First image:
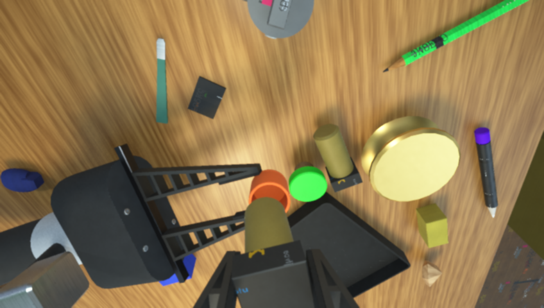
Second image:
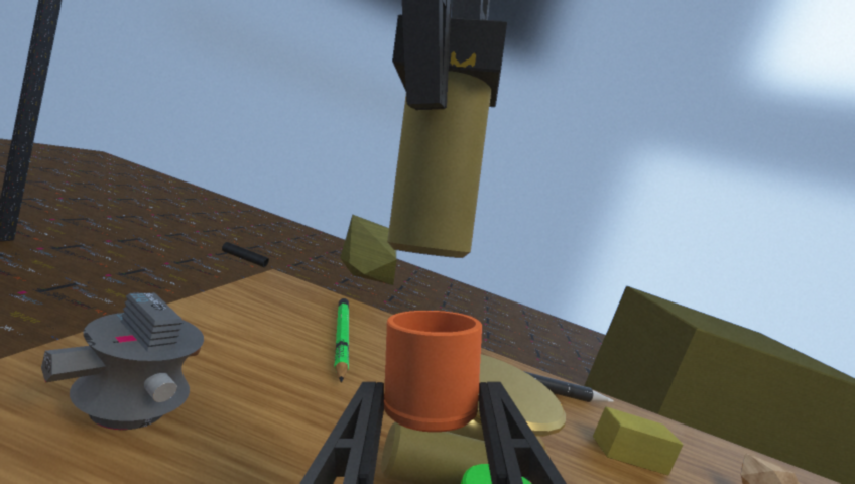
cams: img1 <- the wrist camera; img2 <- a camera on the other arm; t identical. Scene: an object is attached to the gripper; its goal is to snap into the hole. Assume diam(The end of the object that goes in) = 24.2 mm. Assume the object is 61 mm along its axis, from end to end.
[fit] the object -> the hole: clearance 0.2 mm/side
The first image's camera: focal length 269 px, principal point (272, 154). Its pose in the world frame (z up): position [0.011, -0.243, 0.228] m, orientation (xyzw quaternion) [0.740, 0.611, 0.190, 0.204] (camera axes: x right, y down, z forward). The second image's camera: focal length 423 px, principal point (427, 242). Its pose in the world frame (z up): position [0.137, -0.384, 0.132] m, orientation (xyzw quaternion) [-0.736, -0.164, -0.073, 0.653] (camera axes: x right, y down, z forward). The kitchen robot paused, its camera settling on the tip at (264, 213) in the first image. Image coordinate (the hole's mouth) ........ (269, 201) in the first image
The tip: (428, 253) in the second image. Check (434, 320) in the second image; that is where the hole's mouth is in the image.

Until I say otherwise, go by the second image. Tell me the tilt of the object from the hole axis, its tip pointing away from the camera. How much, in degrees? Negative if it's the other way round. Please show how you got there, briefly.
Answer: If it were straight, the object would be seen about 85° from end-on
It's seen about 88° from end-on
Its rear end leans 88 - 85 = 3° away from the camera, so its tip points toward the camera
Answer: -3

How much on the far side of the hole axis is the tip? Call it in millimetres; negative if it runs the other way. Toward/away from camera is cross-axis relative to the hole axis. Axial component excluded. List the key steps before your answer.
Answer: The second image: tip at (428, 253), hole at (434, 320)
The first image: tip at (264, 213), hole at (269, 201)
Let g be the gap along the axis, d the offset away from the second image's camera, and s the offset to the right in the second image
s ≈ -2.7 mm
In the second image it looks 18.9 mm out along the axis: 0.97 g + 0.24 d = 18.9
In the first image it looks -2.8 mm across the axis (right is positive): 0.95 d + 0.3 s = -2.8
Solving: g = 20.0 mm, d = -2.1 mm
Answer: -2.1

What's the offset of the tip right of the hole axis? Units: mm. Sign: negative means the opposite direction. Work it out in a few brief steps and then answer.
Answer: Tip at (428, 253), hole at (434, 320)
Gap along the axis ≈ 20.1 mm
Pushed straight in, it lands at (425, 322)
Its miss has a component of 9.0 px left
Scale that way ≈ 3.4 px/mm
Offset = 9.0 / 3.4 = 2.6 mm
Answer: -2.6
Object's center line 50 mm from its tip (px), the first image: (273, 276)
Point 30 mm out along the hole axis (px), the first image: (269, 225)
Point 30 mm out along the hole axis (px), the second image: (438, 219)
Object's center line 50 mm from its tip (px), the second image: (449, 81)
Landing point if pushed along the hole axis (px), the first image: (265, 199)

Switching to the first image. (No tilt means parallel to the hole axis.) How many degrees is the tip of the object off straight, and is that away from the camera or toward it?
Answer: 3°, toward the camera

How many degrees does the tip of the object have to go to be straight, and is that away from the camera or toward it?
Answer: 3°, away from the camera
